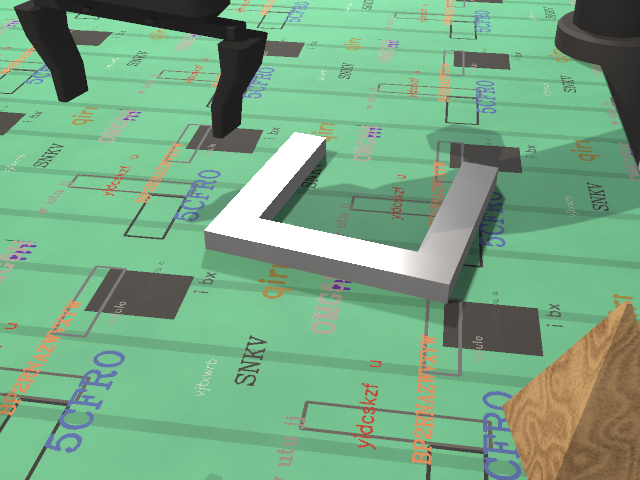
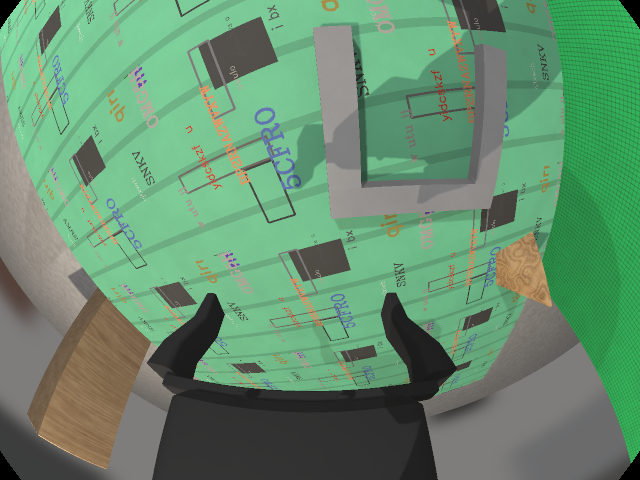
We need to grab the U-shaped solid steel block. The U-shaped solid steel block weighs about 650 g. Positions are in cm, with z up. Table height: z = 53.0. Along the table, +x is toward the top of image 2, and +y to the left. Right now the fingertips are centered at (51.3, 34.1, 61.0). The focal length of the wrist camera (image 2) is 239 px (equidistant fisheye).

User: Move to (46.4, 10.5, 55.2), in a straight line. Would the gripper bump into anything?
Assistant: Yes.
